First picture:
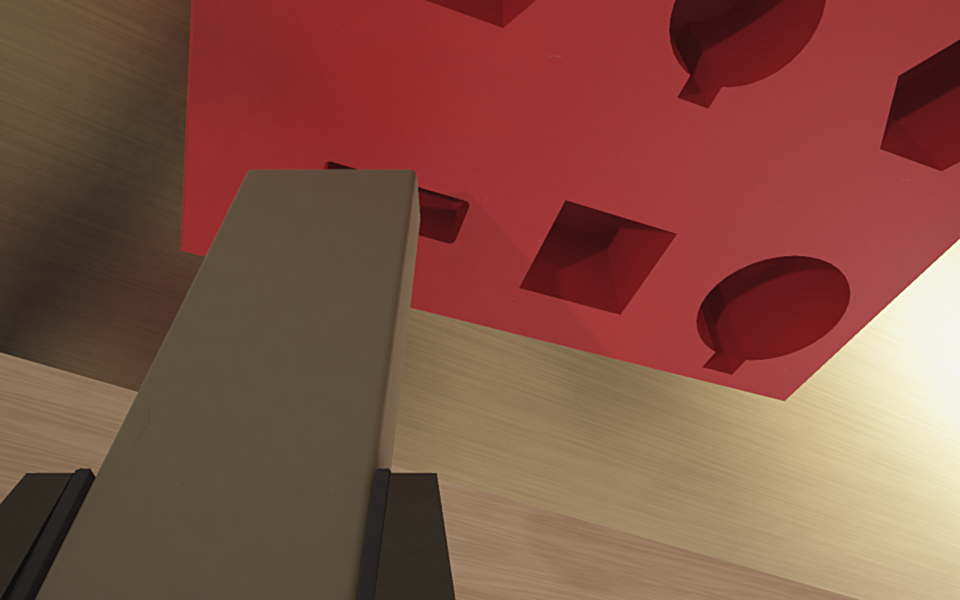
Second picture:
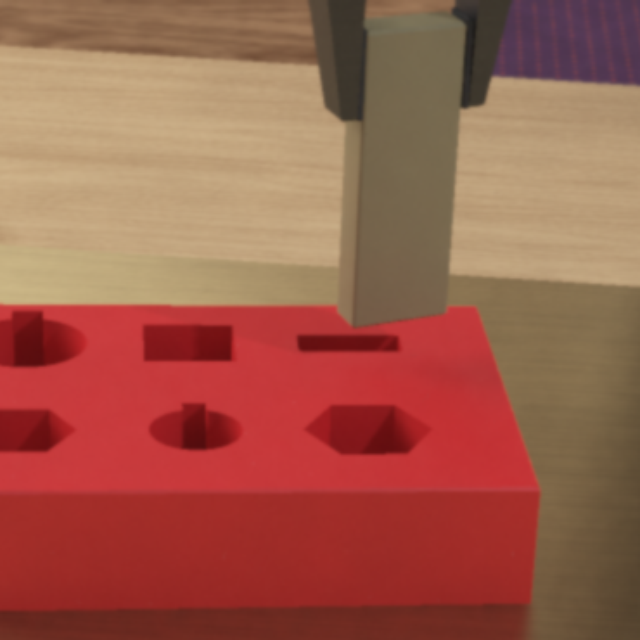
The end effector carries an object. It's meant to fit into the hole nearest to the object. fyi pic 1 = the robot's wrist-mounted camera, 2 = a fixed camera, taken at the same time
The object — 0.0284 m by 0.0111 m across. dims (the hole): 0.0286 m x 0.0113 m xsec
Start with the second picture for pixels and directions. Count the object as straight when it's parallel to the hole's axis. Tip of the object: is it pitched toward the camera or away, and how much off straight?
Away, 2°
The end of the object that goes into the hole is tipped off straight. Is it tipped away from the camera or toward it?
away
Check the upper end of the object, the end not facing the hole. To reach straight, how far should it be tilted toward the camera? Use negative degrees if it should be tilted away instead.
-2°
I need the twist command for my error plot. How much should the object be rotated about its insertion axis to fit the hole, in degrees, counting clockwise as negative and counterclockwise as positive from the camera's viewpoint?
-19°
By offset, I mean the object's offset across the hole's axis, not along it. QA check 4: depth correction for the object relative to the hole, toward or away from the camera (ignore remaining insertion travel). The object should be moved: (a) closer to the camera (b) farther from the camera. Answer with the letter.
b
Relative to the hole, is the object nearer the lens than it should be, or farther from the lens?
Nearer
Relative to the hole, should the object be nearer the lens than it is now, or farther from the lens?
Farther
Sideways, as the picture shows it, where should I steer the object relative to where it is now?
Further left
